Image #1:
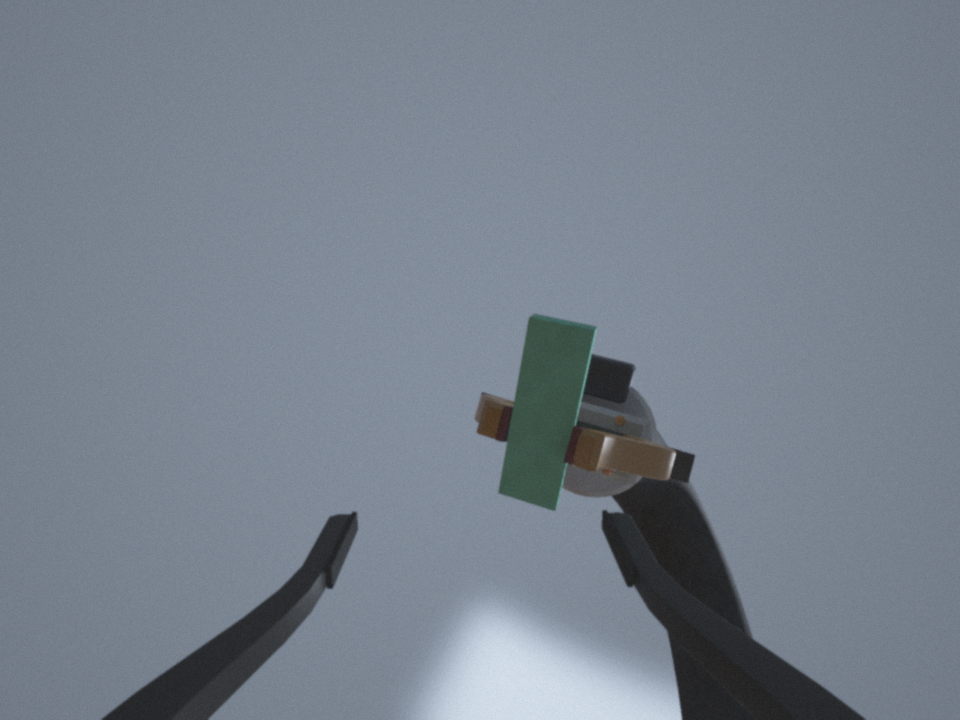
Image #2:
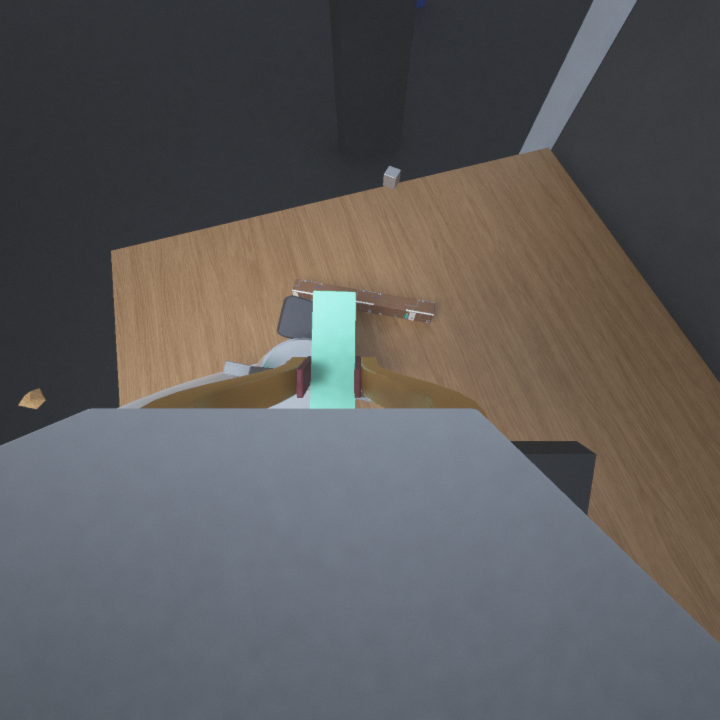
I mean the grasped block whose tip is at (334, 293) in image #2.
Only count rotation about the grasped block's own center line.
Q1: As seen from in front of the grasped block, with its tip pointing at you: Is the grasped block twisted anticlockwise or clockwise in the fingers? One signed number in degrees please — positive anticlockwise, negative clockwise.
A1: 4.6

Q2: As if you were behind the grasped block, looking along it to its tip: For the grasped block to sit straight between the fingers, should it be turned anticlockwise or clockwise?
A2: Anticlockwise

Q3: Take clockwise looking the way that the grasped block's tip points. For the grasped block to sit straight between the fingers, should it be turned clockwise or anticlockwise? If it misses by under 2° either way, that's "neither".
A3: Anticlockwise
